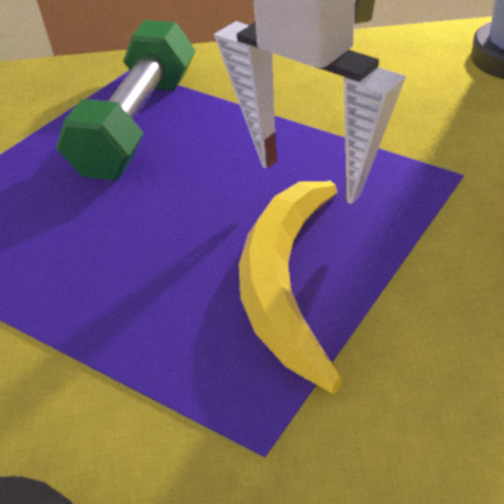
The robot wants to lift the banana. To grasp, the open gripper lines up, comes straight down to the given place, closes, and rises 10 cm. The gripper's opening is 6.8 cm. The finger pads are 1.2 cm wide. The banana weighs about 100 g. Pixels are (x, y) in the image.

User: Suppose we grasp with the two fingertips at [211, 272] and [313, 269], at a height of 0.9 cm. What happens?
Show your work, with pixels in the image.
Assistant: Way in: clear.
The fingers overlap it by 1.9 cm from their tips.
Width at the pads: 3.2 cm
Once gripped, the pads press on it head-on.
Weight: about 100 g
Center of mass: [280, 265], 1.1 cm horizontally from the middle of where it's gripped
The pads can hold that.
Answer: It's held firmly, and lifts cleanly.
